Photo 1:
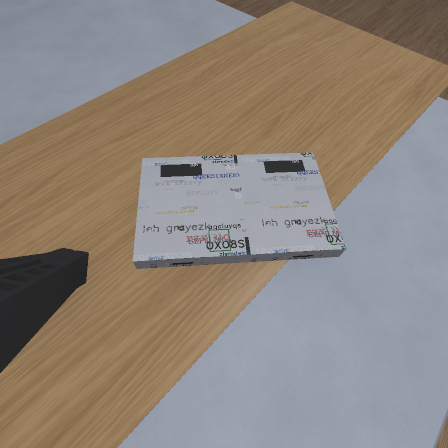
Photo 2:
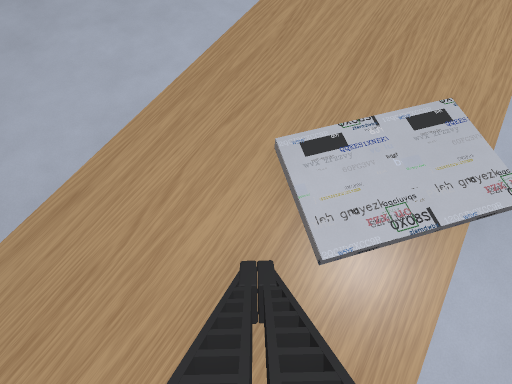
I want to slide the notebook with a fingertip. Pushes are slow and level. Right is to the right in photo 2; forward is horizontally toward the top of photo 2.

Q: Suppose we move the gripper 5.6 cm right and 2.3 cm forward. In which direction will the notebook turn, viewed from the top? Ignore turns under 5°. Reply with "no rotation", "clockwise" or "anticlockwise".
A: anticlockwise

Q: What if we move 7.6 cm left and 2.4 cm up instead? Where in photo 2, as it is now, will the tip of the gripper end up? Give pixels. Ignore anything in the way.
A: (86, 266)
